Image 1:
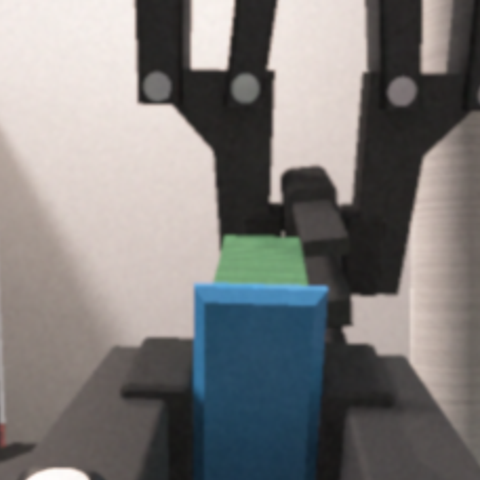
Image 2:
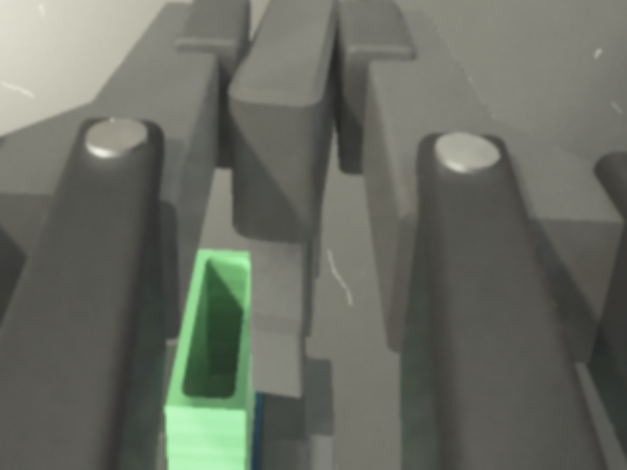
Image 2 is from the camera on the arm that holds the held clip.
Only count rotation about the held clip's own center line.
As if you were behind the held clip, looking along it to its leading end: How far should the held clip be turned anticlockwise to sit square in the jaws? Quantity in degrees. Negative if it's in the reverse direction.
+7.2

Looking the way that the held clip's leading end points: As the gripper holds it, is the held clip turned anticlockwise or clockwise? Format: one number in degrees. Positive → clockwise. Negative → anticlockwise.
+7.2

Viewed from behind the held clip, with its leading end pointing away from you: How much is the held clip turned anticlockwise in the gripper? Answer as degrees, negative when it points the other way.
-7.2
